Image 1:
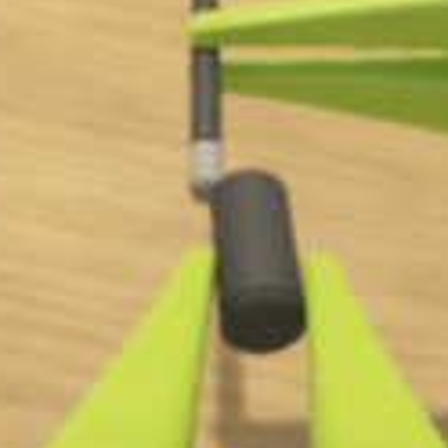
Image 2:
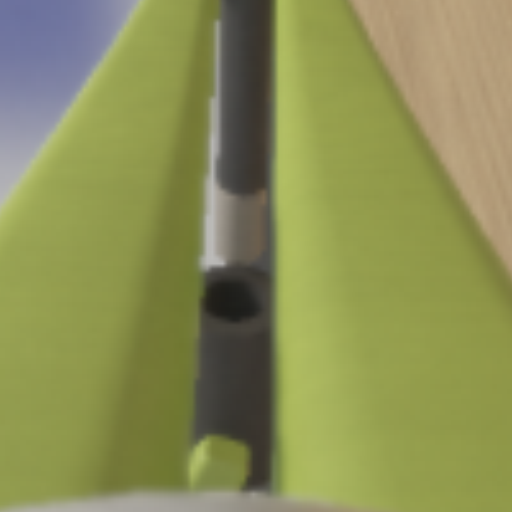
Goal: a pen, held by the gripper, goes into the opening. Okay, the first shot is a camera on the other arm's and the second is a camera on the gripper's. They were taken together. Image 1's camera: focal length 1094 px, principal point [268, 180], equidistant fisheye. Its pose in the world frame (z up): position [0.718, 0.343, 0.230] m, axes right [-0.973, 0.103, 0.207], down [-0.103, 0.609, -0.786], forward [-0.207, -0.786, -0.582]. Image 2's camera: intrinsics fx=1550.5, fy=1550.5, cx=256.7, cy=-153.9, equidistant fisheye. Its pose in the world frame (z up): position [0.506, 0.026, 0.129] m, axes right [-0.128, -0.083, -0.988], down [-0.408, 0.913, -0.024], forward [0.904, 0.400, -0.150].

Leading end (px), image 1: [206, 194]
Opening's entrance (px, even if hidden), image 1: [248, 198]
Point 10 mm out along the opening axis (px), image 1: [244, 166]
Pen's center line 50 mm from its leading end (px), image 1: [205, 55]
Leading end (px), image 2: [238, 253]
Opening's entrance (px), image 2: [233, 299]
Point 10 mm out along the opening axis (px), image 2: [235, 246]
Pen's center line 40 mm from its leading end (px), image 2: [246, 29]
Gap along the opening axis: 2 mm
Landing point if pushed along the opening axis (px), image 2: [237, 263]
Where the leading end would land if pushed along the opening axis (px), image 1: [206, 200]
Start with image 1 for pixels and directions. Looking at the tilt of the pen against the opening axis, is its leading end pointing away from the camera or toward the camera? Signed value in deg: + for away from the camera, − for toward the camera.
-0.4
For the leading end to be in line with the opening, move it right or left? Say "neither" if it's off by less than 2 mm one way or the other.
Right
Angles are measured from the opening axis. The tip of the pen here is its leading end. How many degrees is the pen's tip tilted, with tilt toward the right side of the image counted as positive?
-2.5°
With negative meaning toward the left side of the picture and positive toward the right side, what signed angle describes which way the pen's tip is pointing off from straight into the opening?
-2.5°
